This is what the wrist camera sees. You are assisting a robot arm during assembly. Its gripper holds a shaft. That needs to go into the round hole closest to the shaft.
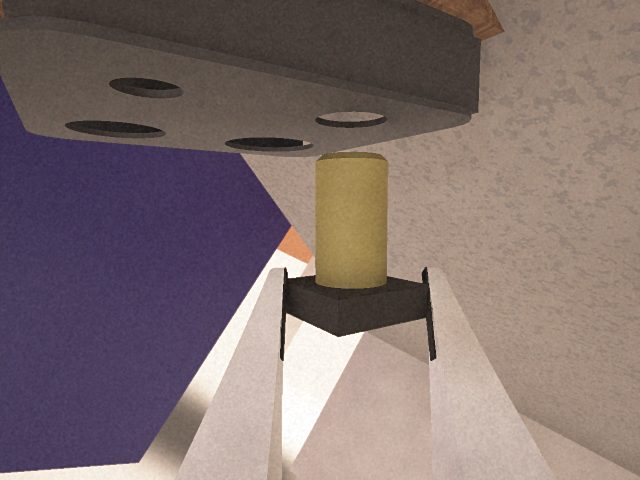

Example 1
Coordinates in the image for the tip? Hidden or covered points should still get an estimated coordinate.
[351, 156]

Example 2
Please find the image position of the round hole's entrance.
[351, 120]

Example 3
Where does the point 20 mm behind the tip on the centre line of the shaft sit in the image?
[351, 220]

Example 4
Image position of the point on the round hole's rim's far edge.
[350, 127]

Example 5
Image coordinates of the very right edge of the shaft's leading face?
[381, 155]

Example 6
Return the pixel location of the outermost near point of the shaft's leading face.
[351, 151]

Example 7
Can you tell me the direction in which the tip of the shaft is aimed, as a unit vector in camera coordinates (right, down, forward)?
[0.00, -0.99, -0.10]

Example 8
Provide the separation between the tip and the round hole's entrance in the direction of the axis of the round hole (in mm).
12

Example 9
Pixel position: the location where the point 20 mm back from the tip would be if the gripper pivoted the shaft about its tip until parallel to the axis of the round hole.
[351, 220]

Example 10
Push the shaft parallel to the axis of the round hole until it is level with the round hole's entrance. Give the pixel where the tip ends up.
[351, 117]

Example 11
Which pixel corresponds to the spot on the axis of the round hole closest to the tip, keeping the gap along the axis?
[350, 158]

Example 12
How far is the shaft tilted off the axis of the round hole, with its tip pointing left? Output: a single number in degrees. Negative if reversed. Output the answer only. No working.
0

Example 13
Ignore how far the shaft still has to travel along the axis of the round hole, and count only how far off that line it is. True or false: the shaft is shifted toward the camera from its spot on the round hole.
True

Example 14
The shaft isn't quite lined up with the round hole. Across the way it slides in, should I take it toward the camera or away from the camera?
away

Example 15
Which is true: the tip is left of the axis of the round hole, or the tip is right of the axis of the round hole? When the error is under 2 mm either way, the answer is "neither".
neither

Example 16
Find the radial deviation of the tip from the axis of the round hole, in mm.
5
